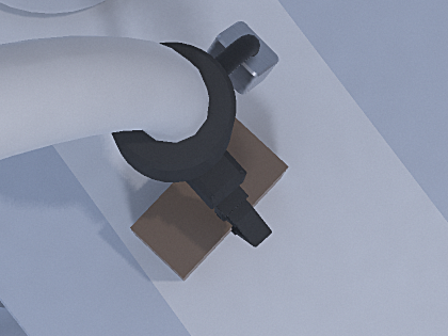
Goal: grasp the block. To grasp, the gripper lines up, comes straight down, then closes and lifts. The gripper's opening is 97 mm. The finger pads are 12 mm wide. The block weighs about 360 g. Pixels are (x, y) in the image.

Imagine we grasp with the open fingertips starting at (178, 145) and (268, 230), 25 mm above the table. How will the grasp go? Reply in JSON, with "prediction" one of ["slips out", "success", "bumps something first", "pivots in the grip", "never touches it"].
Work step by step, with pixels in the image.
Way in: clear.
The fingers overlap it by 40 mm from their tips.
Width at the pads: 53 mm
Once gripped, the pads press on it head-on.
Weight: about 360 g
Center of mass: (208, 202), 16 mm horizontally from the middle of where it's gripped
The pads can hold that.
Answer: {"prediction": "success"}
